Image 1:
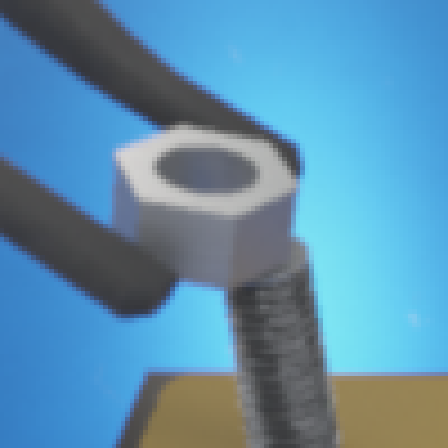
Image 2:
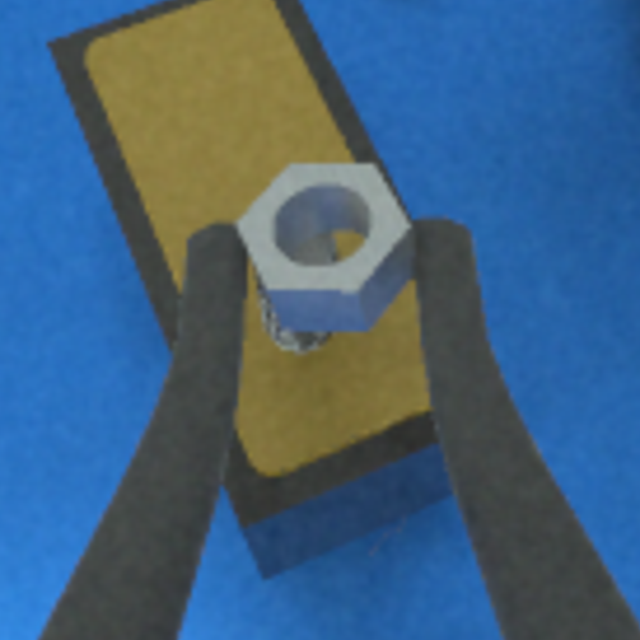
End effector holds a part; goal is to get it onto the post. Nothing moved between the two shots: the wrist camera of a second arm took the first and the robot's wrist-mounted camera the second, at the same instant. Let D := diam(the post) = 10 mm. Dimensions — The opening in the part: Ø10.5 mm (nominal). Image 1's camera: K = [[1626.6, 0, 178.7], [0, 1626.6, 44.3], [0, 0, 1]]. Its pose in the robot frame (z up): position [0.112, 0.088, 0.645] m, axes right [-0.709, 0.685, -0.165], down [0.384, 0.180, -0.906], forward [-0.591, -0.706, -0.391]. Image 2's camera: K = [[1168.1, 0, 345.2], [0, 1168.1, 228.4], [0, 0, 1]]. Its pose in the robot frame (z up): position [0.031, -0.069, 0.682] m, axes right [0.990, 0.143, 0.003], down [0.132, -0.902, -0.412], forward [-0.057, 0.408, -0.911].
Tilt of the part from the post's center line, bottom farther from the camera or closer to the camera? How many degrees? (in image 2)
12° closer
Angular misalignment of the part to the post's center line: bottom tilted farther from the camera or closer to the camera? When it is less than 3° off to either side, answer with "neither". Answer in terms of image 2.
Closer
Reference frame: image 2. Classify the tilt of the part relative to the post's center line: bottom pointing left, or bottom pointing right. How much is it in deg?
8° right
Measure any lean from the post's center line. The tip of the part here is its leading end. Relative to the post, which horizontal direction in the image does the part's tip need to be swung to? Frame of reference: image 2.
Left
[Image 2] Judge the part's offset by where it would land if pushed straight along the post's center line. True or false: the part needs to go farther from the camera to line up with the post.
True
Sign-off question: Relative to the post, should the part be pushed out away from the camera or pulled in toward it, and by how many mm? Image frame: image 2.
Out away from the camera, 4 mm
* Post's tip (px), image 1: (262, 253)
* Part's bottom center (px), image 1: (199, 245)
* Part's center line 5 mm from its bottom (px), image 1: (203, 200)
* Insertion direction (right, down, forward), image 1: [0.16, 0.91, 0.39]
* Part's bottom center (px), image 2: (334, 269)
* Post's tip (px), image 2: (293, 245)
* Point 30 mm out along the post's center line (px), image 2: (281, 112)
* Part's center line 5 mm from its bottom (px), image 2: (327, 243)
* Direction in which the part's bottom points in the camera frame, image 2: [0.15, 0.57, 0.81]
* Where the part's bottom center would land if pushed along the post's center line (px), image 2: (334, 278)
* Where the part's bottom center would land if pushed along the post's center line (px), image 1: (203, 268)
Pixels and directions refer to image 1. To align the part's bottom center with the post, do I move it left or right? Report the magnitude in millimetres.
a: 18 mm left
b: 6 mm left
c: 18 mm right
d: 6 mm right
d
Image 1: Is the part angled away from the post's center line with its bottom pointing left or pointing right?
Left
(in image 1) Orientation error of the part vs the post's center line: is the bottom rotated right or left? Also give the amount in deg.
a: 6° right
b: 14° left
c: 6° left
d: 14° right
b
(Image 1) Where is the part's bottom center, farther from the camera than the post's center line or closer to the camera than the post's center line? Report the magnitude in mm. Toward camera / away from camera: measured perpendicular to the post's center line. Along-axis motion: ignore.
1 mm closer
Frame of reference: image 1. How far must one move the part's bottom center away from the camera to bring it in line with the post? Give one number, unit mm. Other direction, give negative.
1
